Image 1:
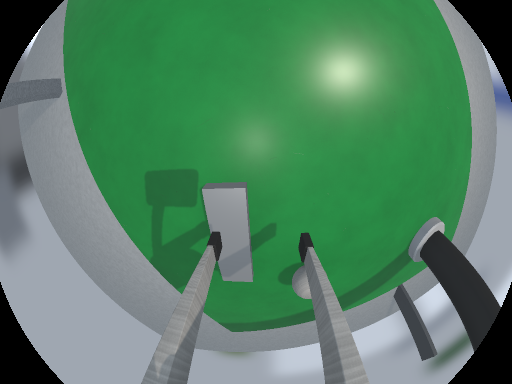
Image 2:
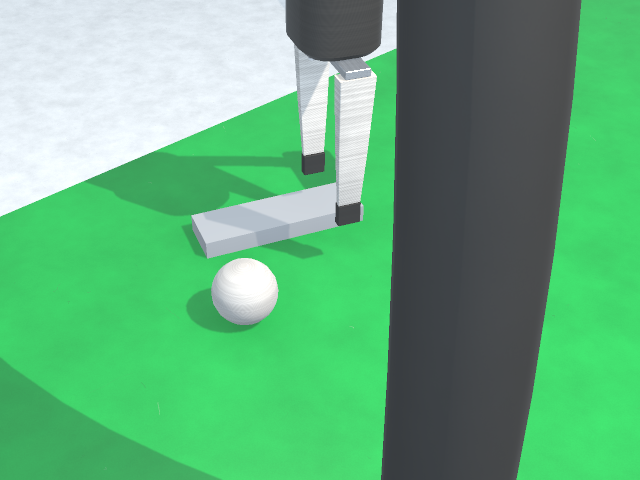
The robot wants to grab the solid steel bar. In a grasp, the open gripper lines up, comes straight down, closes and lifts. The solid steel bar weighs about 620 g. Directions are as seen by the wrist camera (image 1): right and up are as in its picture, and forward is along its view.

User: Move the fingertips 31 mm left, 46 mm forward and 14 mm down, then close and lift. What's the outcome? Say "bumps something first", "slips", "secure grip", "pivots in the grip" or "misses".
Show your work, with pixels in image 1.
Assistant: Open fingertips: [203, 239] and [260, 241]
Their height above the table: 7 mm
Way in: clear.
The fingers overlap it by 8 mm from their tips.
Width at the pads: 40 mm
Once gripped, the pads press on it head-on.
Weight: about 620 g
Center of mass: [232, 241], 0 mm horizontally from the middle of where it's gripped
The pads can hold that.
Answer: secure grip
